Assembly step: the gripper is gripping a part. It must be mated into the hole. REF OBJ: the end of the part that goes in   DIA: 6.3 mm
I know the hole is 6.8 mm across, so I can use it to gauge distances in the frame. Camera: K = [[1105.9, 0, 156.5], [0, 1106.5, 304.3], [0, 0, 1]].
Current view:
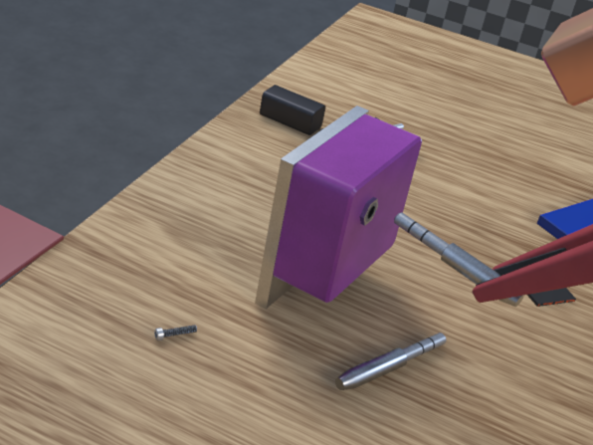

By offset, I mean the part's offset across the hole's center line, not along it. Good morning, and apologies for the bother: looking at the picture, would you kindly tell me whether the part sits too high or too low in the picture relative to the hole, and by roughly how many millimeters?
Too high, by 3.1 mm
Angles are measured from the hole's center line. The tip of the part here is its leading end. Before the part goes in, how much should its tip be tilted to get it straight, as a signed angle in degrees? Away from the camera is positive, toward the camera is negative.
-4.3°
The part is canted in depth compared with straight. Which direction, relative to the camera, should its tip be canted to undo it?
Toward the camera
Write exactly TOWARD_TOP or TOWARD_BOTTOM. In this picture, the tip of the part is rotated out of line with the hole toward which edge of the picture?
TOWARD_TOP
